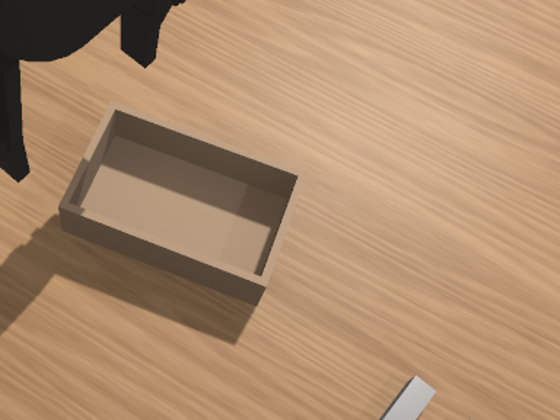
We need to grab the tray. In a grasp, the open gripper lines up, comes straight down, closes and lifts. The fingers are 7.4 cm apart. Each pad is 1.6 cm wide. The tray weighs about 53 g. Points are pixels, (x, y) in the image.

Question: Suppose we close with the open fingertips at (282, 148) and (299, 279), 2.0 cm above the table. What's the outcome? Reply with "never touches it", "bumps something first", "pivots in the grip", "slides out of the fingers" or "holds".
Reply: slides out of the fingers
